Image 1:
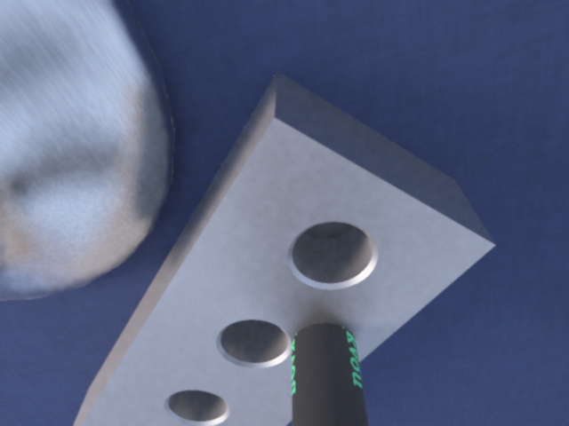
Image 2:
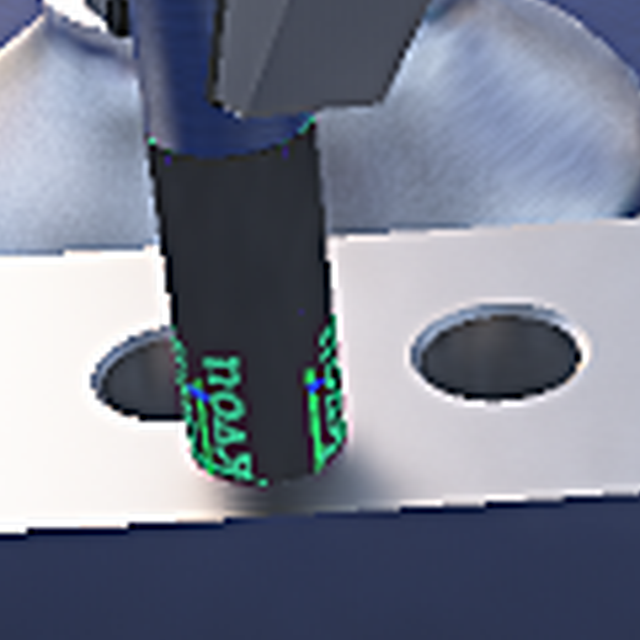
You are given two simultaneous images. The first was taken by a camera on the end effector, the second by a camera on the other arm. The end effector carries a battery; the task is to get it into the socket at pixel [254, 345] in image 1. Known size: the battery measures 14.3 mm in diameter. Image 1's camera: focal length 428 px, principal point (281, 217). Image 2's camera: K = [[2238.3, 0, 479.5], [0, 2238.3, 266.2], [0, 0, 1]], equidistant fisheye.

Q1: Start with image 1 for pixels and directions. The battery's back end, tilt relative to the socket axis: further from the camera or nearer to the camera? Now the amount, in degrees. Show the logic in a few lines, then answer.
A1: Tip at (323, 343)
10 mm back along its center line: (326, 383)
If it were straight, that would be at (326, 383)
The difference has a component of 0.0 px nearer to the camera
At about 2.9 px/mm, that's 0.0 / 2.9 = 0.0 mm
Its back end leans asin(0.0 / 10) = 0° that way
Final answer: 0 degrees

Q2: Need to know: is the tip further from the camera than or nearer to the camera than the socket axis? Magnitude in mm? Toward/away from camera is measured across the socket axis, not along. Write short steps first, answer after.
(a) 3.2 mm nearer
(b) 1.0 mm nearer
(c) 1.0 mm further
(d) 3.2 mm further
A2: Image 1: tip at (323, 343), socket at (254, 345)
Image 2: tip at (268, 441), socket at (179, 370)
Let g be the gap along the axis, d the offset away from image 1's camera, and s the offset to the right in image 1
s ≈ 15.6 mm
In image 1 it looks -1.4 mm out along the axis: 0.79 g + 0.61 d - 0.06 s = -1.4
In image 2 it looks 7.0 mm across the axis (right is positive): -0.92 d + 0.39 s = 7.0
Solving: g = 0.2 mm, d = -1.0 mm
Final answer: b

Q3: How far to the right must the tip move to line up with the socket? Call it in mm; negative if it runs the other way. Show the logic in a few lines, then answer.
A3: Tip at (323, 343), socket at (254, 345)
Gap along the axis ≈ 0.1 mm
Pushed straight in, it lands at (323, 342)
Its miss has a component of 69.4 px to the right
Scale that way ≈ 4.45 px/mm
Offset = 69.4 / 4.45 = 15.6 mm
Final answer: -15.6

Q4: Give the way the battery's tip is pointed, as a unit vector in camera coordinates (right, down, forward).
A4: [0.01, -0.58, 0.82]

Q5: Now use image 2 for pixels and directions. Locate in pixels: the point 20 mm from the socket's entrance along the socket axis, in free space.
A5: (153, 187)

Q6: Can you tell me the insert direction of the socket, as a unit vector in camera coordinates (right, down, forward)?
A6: [0.05, 0.86, 0.51]

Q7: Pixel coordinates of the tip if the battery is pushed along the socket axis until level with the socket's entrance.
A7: (268, 442)
